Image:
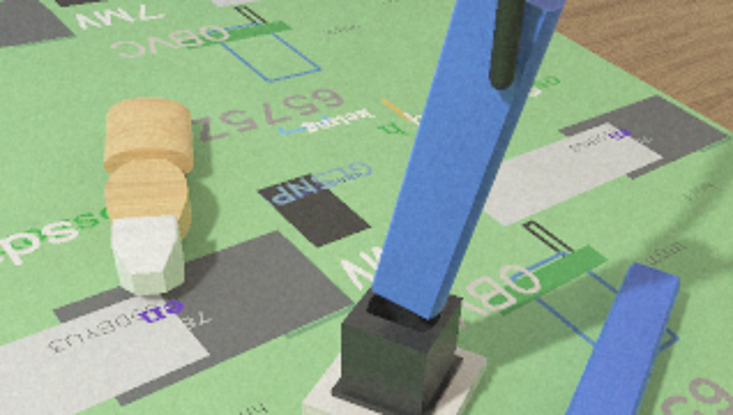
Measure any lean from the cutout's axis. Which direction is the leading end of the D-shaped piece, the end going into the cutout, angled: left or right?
left

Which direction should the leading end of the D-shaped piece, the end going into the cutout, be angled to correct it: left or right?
right

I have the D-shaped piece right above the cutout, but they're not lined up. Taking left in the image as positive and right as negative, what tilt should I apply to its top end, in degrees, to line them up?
10°

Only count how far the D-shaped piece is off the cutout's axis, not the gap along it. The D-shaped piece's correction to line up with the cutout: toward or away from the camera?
Away

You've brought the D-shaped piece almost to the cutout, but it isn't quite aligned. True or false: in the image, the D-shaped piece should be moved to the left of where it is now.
True

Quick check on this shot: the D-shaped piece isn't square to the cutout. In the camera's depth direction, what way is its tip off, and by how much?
Away from the camera, 5°

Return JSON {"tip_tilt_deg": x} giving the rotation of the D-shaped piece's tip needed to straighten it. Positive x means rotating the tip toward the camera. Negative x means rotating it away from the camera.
{"tip_tilt_deg": 5}

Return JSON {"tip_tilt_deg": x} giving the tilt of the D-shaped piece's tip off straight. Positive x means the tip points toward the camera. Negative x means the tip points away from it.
{"tip_tilt_deg": -5}
